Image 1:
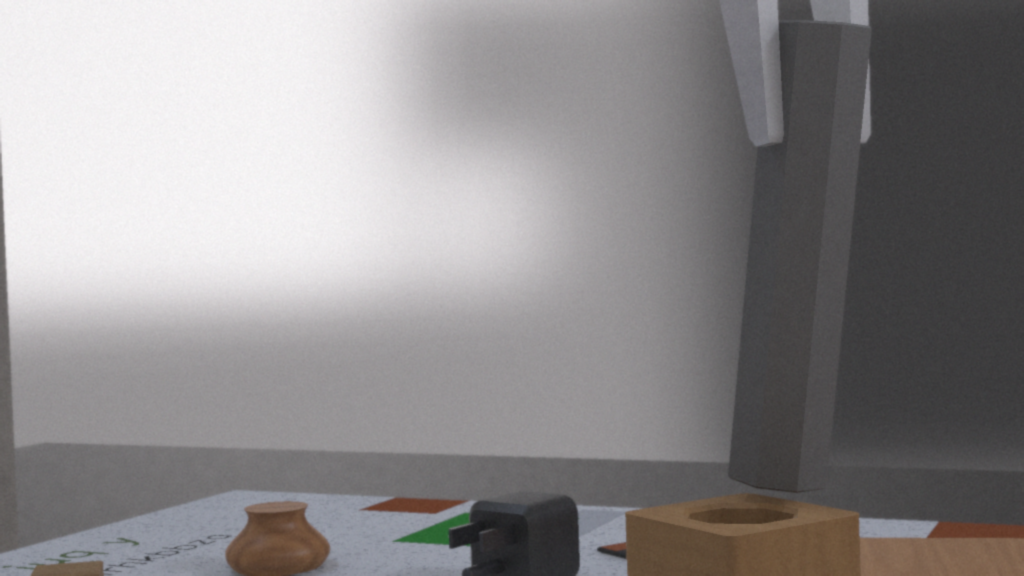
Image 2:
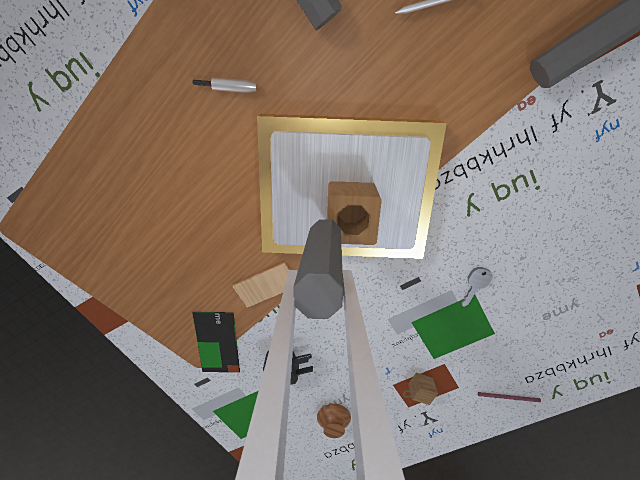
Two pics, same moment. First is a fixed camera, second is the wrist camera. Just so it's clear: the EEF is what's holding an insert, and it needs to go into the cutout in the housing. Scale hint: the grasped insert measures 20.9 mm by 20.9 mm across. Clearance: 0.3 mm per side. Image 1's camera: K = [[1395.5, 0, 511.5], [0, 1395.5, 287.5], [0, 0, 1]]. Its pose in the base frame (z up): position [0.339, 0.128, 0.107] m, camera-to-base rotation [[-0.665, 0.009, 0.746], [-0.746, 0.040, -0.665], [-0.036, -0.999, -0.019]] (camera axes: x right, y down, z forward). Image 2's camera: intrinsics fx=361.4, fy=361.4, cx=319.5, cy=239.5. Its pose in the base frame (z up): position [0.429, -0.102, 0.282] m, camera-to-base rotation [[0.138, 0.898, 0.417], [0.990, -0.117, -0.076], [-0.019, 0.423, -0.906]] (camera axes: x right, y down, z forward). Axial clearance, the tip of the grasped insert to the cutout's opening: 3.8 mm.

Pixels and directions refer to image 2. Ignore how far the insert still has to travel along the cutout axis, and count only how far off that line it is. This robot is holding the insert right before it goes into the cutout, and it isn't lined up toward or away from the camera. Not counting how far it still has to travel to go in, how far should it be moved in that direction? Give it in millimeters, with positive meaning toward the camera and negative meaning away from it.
+6.6 mm
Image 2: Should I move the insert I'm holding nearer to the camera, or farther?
I should move it nearer.
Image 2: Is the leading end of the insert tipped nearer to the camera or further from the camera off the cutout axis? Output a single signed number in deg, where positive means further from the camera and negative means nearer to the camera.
8.5
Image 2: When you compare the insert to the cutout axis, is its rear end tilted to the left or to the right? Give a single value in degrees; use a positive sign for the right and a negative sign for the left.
-0.8
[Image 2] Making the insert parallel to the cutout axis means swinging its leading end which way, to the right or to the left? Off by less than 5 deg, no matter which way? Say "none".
none
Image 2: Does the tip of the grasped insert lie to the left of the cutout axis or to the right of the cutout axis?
Left
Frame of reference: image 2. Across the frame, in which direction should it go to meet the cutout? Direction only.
right
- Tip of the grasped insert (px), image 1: (776, 479)
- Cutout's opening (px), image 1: (740, 512)
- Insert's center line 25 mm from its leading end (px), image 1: (787, 366)
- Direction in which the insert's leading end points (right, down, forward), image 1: [-0.07, 0.99, 0.12]
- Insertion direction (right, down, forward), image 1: [0.04, 1.00, 0.02]
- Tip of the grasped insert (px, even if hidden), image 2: (325, 234)
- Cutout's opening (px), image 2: (353, 220)
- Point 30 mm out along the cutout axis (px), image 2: (356, 239)
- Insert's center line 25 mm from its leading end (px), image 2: (324, 245)
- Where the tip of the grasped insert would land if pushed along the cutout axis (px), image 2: (325, 231)
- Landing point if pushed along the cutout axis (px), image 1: (777, 496)
